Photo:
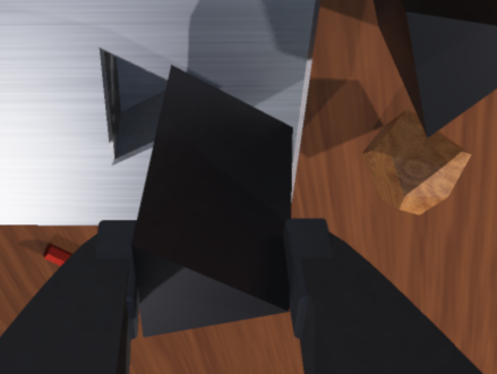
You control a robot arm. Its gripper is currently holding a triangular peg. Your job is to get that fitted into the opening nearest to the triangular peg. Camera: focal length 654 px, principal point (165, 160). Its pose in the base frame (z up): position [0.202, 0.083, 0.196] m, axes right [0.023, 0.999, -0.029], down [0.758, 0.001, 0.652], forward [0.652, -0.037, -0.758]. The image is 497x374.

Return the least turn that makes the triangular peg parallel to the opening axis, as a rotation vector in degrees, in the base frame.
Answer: [-7, -6, 0]
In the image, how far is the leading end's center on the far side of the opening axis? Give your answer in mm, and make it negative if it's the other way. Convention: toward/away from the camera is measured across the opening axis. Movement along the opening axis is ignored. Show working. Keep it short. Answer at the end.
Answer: Leading end at (212, 121), opening at (147, 110)
Gap along the axis ≈ 7.0 mm
Pushed straight in, it lands at (211, 105)
Its miss has a component of 6.5 px to the near side
Scale that way ≈ 2.98 px/mm
Offset = 6.5 / 2.98 = 2.2 mm
Answer: -2.2
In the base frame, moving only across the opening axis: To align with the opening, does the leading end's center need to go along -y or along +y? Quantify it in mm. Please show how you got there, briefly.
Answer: Move right ≈ -17.4 mm, along [0.03, 1.00, 0.00]
Move to the far side ≈ 2.2 mm, along [1.00, -0.03, 0.00]
y: -17.4 × 1.0 + 2.2 × -0.03 = -17.5 mm
Answer: 17.5 mm -y
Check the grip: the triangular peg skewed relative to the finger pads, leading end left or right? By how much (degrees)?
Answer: 8° right
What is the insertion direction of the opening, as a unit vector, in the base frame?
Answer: [0.00, 0.00, -1.00]
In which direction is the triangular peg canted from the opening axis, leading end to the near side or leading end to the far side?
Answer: Near side
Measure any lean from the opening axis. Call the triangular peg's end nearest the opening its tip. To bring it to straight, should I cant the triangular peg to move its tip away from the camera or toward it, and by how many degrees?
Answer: Tip away from the camera, 6°
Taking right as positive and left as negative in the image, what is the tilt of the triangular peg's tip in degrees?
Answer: 7°
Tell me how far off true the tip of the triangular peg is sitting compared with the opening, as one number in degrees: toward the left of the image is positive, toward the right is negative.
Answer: -7°
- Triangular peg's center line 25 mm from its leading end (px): (202, 193)
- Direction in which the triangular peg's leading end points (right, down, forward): [0.14, -0.72, 0.67]
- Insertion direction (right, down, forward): [0.03, -0.65, 0.76]
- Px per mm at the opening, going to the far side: 3.0
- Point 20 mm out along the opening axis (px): (144, 158)
